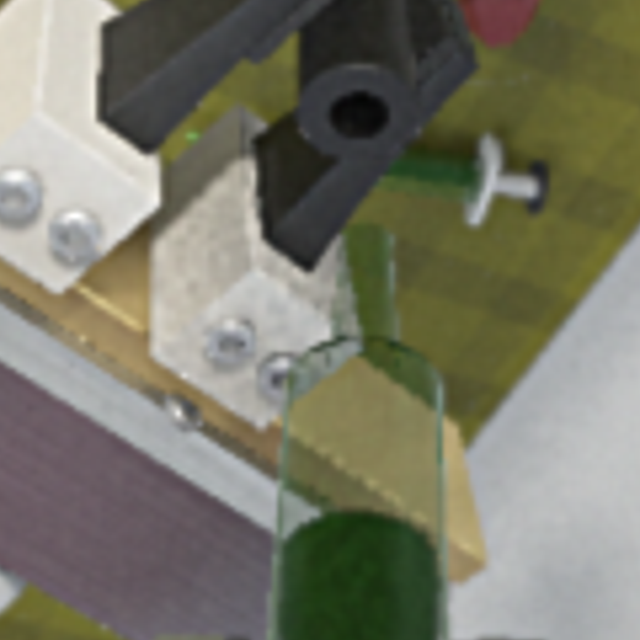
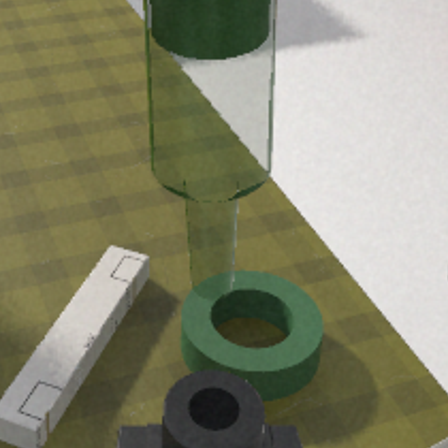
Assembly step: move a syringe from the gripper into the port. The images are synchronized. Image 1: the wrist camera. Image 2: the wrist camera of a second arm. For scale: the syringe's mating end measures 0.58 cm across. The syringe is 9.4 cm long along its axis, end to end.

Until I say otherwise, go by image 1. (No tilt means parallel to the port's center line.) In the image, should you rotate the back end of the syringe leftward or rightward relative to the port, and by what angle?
Rightward, 3°
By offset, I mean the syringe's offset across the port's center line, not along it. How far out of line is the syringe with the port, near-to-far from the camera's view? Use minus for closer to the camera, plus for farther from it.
-1.0 mm
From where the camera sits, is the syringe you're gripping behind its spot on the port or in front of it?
In front
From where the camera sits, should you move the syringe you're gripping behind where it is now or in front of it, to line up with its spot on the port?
Behind
